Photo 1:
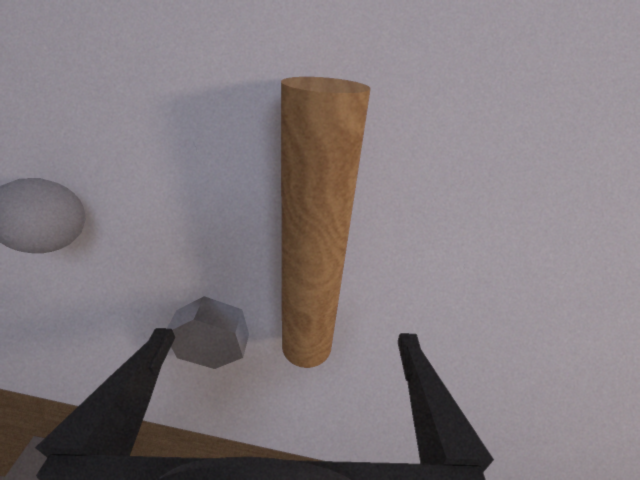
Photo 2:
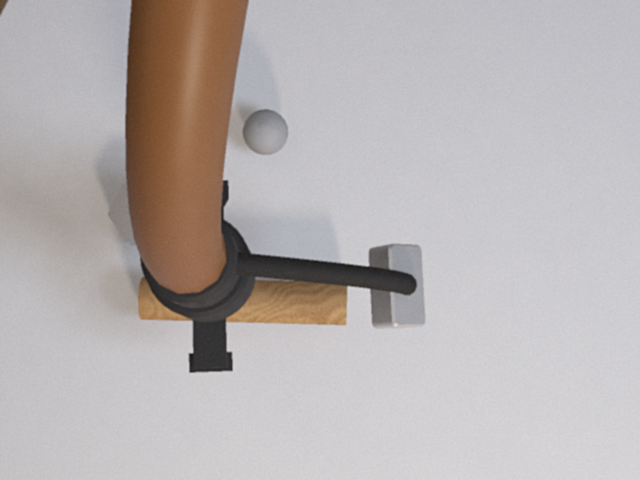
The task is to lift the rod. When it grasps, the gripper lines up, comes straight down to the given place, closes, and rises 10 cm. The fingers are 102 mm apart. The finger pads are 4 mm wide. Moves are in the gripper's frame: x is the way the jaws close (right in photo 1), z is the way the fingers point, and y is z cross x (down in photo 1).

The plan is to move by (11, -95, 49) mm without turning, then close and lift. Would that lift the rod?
Yes.

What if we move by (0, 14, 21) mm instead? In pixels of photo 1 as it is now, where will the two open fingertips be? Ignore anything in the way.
(197, 317) and (386, 321)

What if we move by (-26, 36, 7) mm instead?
(150, 363) and (337, 368)

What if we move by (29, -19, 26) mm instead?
(244, 266) and (453, 269)

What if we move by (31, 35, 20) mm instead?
(258, 344) and (435, 347)

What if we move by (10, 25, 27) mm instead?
(221, 323) and (399, 326)

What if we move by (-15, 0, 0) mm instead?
(142, 332) and (365, 336)

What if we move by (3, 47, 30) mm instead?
(219, 340) and (382, 344)

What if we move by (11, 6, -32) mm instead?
(172, 412) and (439, 418)
